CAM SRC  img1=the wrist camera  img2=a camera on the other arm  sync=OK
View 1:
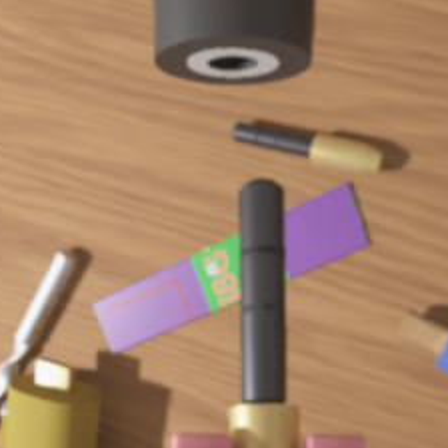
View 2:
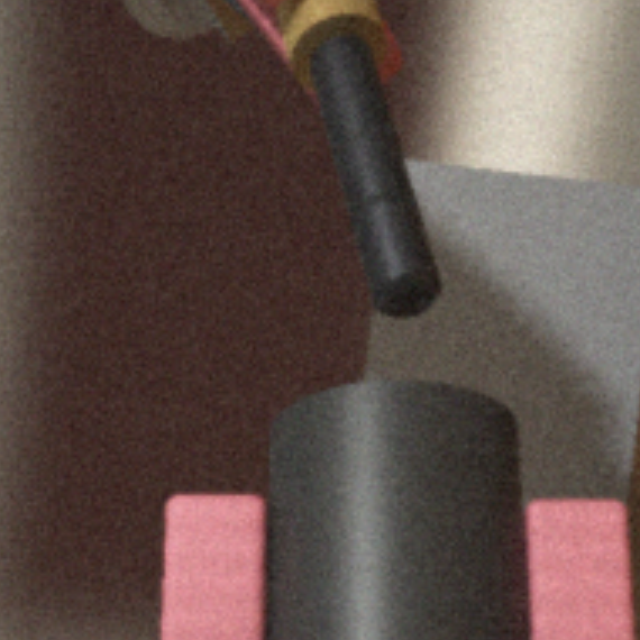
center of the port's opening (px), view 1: (233, 63)
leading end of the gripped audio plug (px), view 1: (261, 184)
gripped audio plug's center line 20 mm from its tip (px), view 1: (263, 334)
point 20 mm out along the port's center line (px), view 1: (230, 229)
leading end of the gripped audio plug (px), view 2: (410, 303)
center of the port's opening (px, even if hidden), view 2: (393, 435)
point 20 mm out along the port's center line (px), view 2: (391, 223)
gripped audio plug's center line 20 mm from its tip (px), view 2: (361, 132)
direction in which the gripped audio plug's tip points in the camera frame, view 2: [0.20, 0.91, -0.37]
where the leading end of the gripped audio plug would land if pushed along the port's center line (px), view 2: (412, 453)
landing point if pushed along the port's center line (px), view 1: (264, 64)
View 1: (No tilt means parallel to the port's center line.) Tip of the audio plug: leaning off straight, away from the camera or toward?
Away
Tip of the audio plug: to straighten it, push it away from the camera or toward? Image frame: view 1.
Toward
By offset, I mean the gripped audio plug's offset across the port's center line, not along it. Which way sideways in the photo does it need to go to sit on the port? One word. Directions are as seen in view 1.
left
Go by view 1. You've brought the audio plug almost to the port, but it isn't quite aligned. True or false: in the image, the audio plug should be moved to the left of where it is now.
True
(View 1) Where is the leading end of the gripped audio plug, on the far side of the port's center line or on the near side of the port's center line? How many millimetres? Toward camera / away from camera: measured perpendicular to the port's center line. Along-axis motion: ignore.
0.5 mm to the far side
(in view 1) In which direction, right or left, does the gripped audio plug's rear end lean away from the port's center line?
right
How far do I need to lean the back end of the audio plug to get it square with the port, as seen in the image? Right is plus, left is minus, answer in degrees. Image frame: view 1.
-2.2°
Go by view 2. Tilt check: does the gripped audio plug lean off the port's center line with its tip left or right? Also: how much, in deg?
12.7 degrees right
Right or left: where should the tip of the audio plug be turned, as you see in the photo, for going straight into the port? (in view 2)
left
